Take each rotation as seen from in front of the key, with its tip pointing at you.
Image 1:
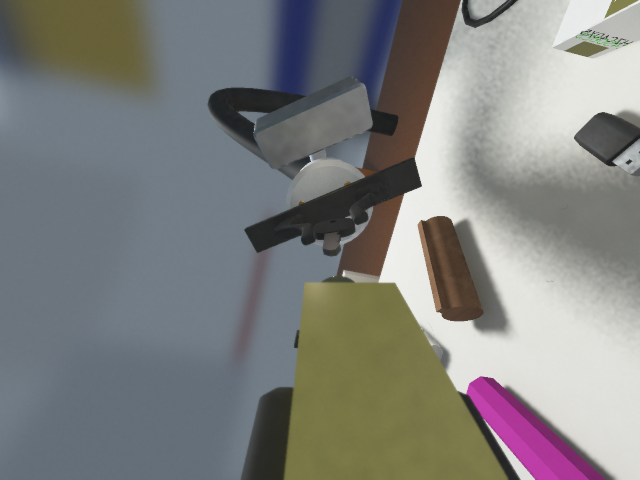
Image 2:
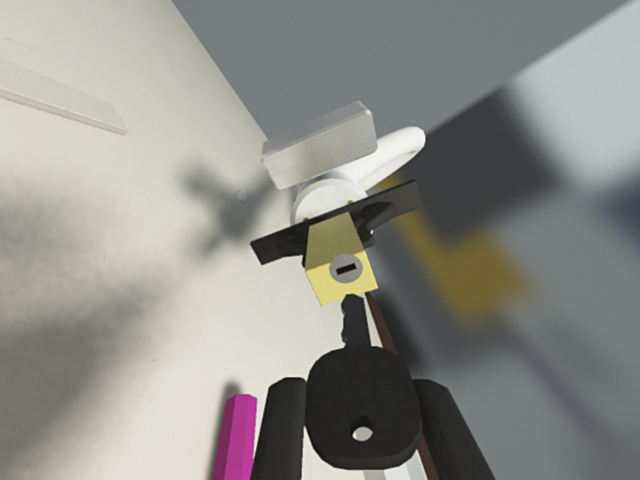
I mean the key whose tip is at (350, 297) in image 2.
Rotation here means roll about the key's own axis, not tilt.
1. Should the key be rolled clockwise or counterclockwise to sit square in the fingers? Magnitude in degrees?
13 deg counterclockwise
